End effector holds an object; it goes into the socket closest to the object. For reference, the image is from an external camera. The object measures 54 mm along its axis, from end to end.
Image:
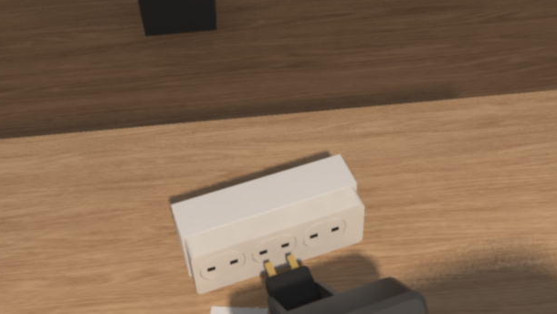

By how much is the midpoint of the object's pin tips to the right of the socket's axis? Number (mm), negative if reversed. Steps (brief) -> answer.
Tip at (279, 259), socket at (274, 248)
Gap along the axis ≈ 12.8 mm
Pushed straight in, it lands at (274, 248)
Its miss has a component of 0.0 px left
Scale that way ≈ 1.06 px/mm
Offset = 0.0 / 1.06 = 0.0 mm
Answer: 0.0
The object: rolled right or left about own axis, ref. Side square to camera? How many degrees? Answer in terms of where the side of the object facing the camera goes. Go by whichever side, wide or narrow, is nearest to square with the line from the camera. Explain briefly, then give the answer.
Across its tip, its midline runs from (264, 264) to (293, 255)
Square to the camera, that would run from (265, 265) to (292, 253)
So it's rolled about 11° right
Answer: right, 11°
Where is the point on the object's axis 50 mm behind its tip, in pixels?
(298, 305)
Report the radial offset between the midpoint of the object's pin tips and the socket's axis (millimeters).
0.0 mm
